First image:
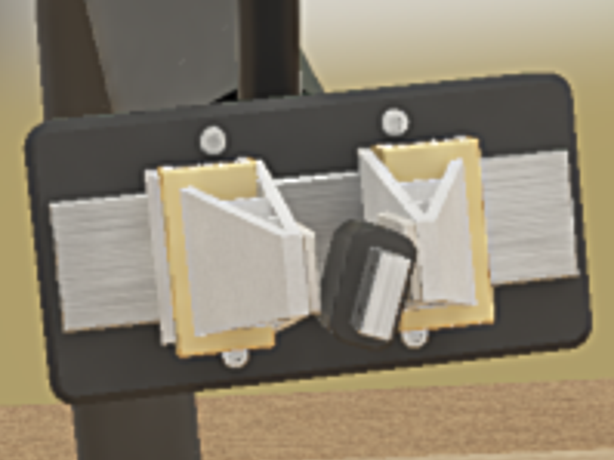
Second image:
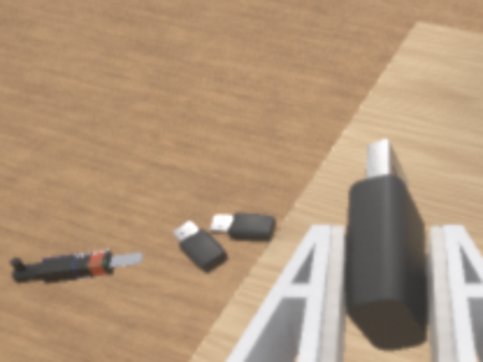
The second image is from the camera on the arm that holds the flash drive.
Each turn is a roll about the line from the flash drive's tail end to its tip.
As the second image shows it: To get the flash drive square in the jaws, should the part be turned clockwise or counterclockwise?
Clockwise
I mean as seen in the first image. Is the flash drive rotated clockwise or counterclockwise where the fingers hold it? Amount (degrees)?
Clockwise, 20°
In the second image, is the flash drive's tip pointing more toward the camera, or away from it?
Away
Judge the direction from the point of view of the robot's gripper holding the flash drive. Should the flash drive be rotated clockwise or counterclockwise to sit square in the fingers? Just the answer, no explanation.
Clockwise
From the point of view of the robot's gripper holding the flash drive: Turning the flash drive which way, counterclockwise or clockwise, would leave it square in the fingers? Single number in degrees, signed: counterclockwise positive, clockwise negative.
-20
